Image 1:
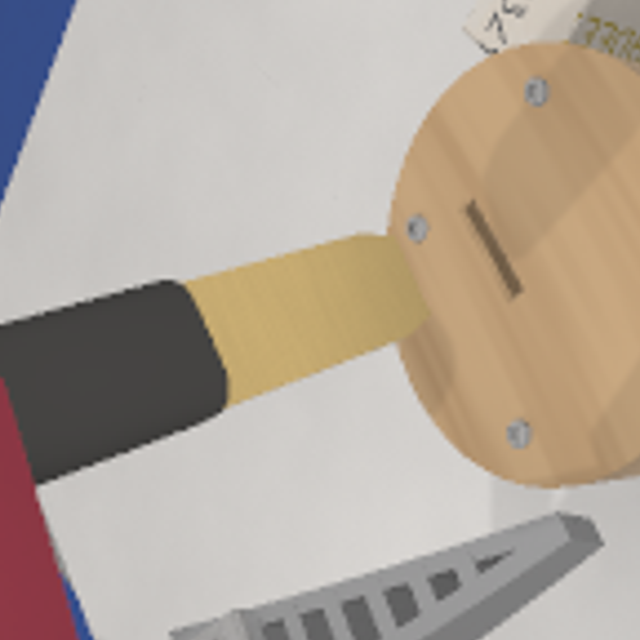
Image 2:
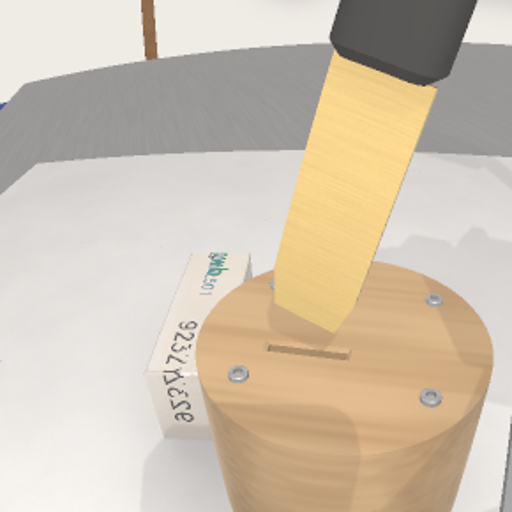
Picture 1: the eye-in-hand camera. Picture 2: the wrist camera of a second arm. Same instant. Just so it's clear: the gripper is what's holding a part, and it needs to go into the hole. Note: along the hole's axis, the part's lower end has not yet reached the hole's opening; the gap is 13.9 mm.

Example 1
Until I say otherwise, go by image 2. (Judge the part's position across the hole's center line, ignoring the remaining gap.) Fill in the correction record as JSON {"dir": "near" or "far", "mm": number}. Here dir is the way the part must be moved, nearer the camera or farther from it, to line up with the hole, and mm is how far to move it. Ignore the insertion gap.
{"dir": "far", "mm": 7}
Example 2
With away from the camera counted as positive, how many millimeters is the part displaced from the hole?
-7 mm
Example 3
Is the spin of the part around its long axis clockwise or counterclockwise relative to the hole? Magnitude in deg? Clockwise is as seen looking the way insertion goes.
clockwise, 14°
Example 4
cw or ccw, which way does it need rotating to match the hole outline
ccw
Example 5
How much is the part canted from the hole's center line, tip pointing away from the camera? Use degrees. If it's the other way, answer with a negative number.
3
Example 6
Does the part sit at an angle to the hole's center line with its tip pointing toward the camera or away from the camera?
away
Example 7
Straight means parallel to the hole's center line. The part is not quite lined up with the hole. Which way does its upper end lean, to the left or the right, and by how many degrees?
To the right, 15°
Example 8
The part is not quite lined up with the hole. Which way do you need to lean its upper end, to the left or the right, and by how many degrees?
To the left, 15°
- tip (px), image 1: (411, 276)
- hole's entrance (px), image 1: (489, 247)
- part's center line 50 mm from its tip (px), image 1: (188, 350)
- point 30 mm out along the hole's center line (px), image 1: (356, 238)
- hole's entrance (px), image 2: (306, 349)
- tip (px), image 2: (304, 317)
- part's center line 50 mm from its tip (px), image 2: (386, 65)
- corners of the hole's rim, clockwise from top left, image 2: (269, 341), (347, 350), (345, 357), (266, 348)
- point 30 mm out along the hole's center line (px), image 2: (303, 227)
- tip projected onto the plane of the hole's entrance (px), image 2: (306, 370)
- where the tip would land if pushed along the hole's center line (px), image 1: (469, 278)
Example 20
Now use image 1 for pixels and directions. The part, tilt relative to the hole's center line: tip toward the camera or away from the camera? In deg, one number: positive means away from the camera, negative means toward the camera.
10
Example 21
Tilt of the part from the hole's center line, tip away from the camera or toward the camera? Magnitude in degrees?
away, 10°
